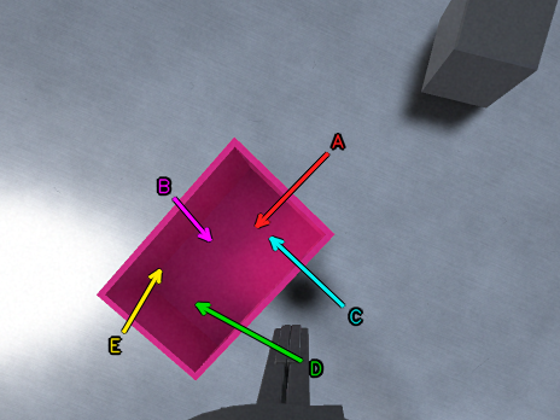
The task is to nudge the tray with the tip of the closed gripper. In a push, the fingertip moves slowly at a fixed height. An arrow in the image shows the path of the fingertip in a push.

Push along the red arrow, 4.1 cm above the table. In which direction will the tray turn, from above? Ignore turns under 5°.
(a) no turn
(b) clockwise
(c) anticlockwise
a
